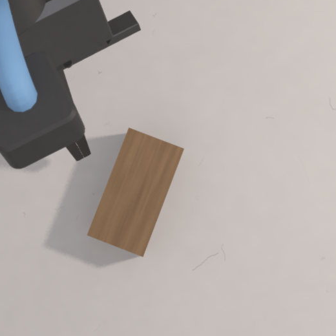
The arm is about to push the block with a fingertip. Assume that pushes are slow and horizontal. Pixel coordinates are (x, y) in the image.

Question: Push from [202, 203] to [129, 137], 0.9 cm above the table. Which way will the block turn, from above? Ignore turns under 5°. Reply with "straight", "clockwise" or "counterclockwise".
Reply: counterclockwise
